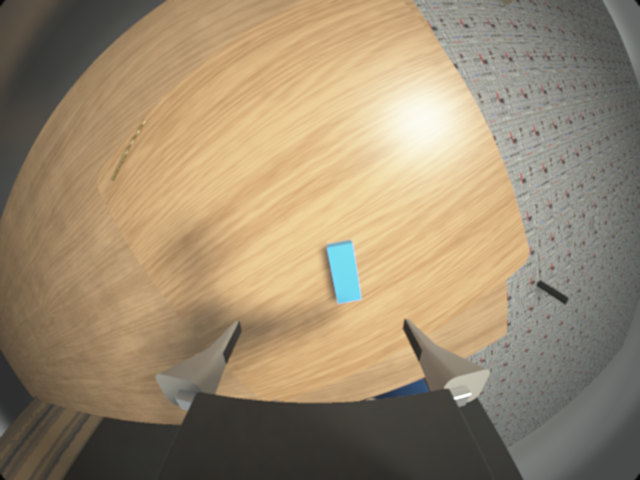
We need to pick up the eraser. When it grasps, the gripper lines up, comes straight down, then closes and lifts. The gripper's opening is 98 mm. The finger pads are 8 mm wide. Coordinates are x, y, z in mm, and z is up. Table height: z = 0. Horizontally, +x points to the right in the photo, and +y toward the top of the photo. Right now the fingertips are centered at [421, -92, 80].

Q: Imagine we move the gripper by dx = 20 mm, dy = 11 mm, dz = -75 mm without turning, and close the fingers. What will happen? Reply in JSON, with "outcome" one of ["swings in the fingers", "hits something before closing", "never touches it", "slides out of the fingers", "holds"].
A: {"outcome": "holds"}

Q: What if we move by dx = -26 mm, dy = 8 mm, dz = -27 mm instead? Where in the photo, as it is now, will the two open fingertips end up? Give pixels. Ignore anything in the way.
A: [216, 292] and [356, 293]
